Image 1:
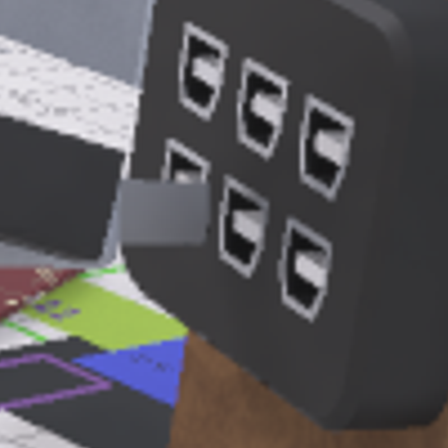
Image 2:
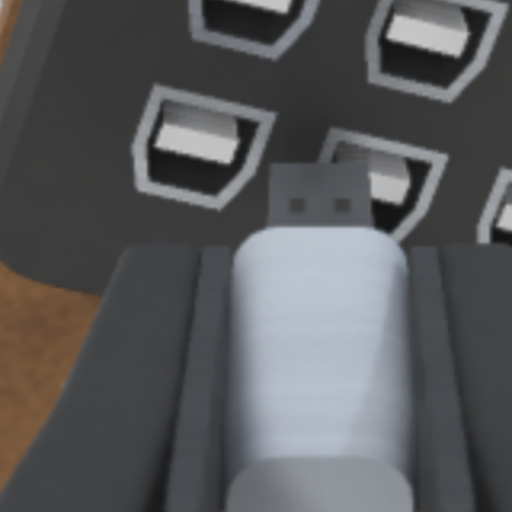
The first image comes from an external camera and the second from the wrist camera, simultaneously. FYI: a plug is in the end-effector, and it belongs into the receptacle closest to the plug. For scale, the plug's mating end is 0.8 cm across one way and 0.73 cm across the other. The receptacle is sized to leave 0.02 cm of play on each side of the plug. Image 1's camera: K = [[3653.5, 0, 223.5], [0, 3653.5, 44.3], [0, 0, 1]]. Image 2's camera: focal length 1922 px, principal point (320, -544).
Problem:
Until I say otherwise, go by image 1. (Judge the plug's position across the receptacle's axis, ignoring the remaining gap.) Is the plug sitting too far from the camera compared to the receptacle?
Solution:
Yes
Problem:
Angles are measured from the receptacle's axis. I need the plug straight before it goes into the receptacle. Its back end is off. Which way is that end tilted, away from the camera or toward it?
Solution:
Away from the camera.
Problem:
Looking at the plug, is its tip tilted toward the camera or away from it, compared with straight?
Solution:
toward
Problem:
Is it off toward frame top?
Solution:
Yes
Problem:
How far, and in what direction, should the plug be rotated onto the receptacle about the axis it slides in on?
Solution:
18.9 degrees clockwise
